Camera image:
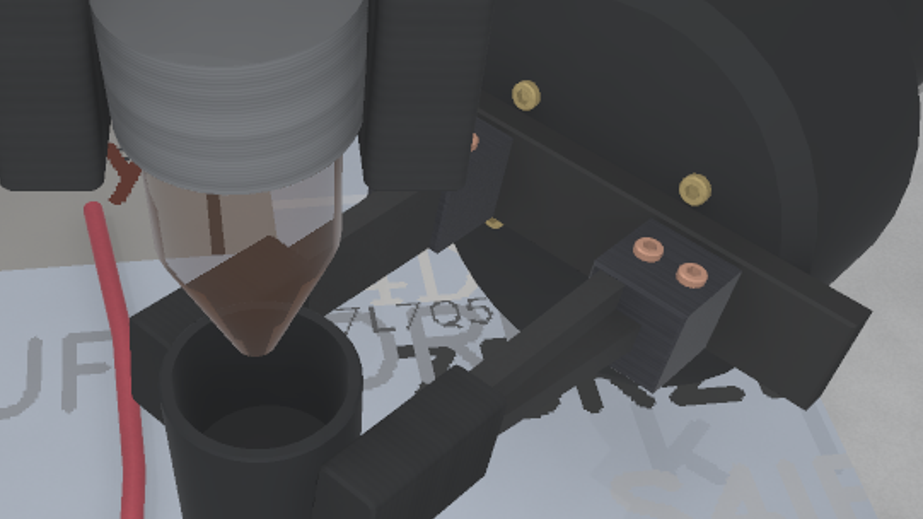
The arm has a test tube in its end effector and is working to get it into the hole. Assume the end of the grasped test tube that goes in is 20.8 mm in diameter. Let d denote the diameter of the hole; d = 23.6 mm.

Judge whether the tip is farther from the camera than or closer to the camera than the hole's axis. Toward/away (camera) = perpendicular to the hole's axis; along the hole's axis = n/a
Closer
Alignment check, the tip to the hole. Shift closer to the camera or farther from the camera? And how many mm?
Farther, 3 mm
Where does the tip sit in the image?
(255,340)
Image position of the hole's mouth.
(260,376)
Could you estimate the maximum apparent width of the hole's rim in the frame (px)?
178 px
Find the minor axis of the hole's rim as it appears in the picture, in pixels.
139 px
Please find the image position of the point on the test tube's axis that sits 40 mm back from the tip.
(234,67)
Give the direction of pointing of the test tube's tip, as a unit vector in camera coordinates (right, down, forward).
[0.03, 0.55, 0.84]
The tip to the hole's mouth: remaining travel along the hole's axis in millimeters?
10 mm
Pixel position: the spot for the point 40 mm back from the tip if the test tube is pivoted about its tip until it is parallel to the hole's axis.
(234,67)
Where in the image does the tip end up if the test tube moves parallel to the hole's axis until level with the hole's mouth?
(259,391)
